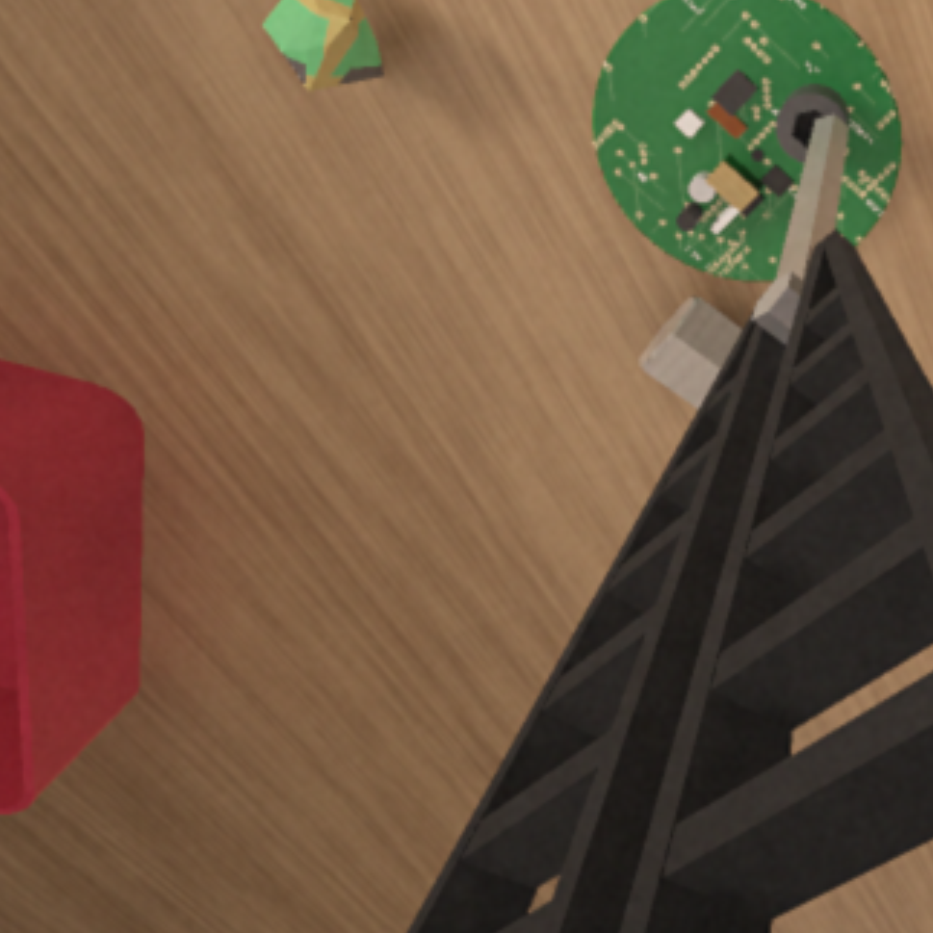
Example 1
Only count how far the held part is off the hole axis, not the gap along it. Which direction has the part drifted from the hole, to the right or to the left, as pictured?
It has drifted to the right.
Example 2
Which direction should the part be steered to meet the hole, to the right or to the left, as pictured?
It should be steered to the left.
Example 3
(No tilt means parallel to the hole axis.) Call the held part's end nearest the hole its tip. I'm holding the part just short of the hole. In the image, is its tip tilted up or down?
Up
